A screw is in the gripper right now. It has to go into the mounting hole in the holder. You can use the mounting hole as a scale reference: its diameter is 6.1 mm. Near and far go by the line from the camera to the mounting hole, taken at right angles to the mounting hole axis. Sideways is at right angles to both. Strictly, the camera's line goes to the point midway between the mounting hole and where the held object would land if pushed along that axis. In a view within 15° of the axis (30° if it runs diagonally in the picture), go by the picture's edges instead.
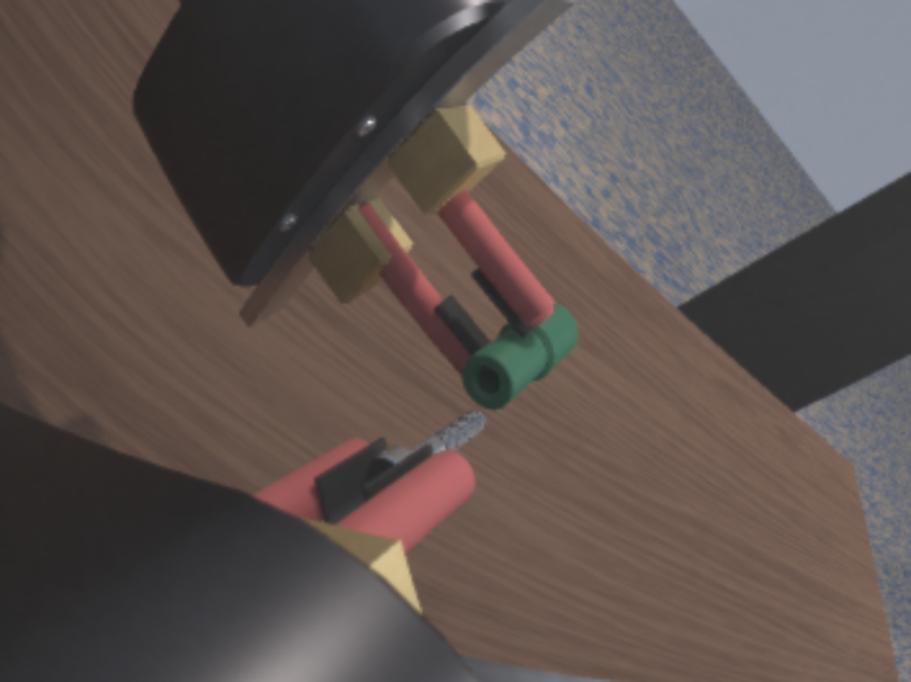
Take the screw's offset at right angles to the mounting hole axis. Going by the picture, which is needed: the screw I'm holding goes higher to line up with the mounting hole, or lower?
higher
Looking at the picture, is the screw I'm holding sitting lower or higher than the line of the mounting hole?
lower
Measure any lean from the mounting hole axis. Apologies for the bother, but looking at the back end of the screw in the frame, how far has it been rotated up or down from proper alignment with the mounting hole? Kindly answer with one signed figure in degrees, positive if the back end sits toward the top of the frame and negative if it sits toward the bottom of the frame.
+5°
